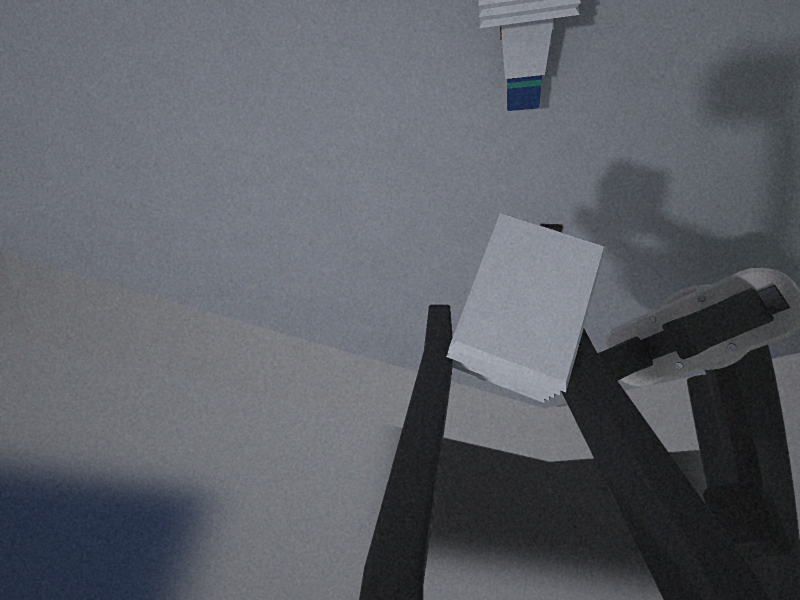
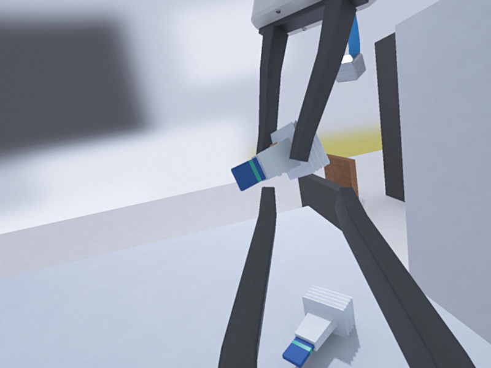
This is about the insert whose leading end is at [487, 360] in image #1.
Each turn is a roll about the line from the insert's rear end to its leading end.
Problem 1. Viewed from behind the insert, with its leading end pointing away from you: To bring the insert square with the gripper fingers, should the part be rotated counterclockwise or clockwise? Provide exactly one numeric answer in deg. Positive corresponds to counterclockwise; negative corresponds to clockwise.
21
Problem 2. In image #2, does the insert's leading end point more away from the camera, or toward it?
Toward
